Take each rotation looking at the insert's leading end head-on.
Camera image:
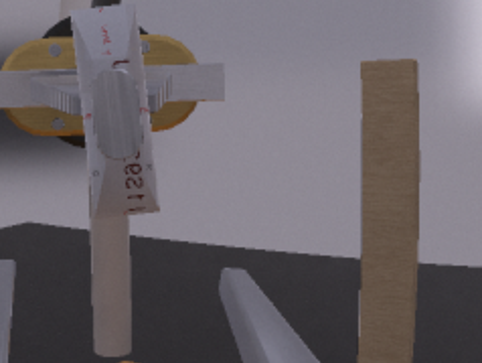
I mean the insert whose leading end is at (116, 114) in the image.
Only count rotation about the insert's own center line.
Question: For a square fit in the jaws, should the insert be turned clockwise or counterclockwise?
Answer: Clockwise
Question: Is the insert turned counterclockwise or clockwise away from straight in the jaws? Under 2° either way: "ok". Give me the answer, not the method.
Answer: Counterclockwise
